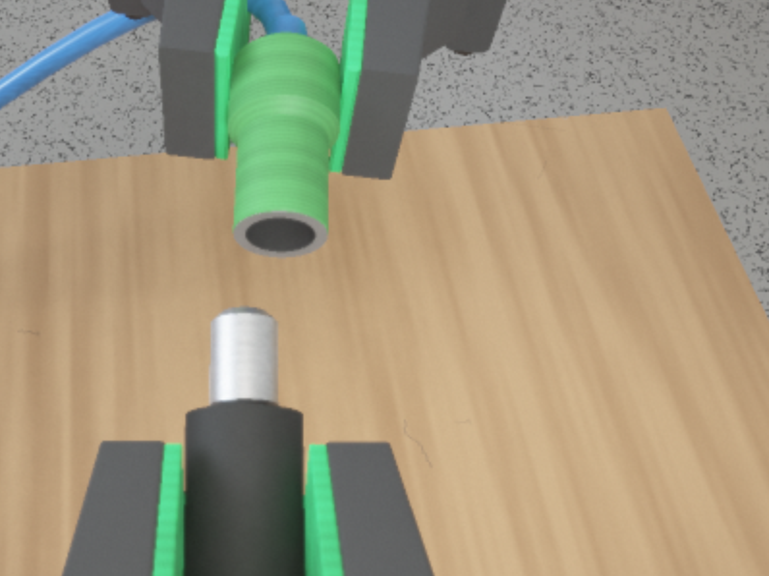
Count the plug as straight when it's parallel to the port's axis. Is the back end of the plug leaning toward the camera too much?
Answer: No
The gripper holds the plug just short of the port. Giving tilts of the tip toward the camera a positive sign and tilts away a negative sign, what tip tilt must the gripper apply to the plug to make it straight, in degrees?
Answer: -6°
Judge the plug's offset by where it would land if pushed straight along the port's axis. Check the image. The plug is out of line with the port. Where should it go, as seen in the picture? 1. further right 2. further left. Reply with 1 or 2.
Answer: 1
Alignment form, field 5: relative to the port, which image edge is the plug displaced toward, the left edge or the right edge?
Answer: Left edge
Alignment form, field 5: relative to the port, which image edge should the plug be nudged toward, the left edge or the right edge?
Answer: Right edge
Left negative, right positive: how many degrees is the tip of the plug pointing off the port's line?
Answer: -2°
